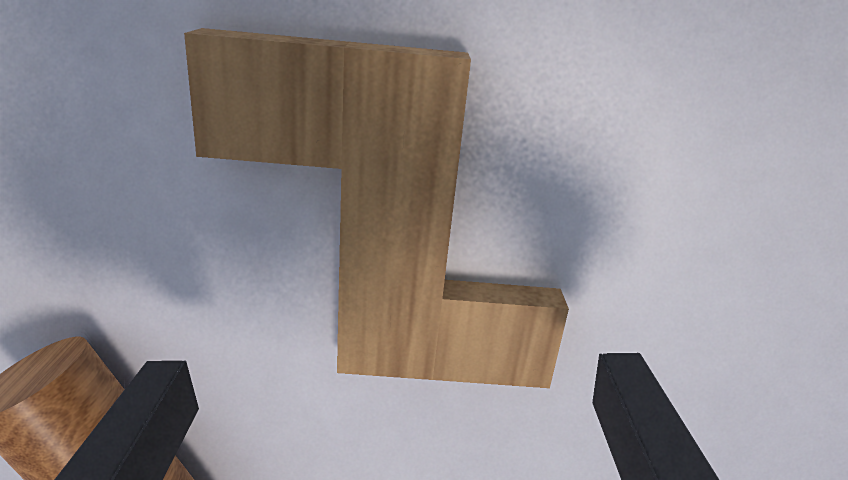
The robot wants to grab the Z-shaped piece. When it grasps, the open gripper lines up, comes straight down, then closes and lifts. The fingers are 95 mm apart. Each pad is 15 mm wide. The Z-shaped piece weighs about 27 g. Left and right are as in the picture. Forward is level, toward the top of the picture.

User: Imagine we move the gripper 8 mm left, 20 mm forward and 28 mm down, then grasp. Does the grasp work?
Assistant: Yes.
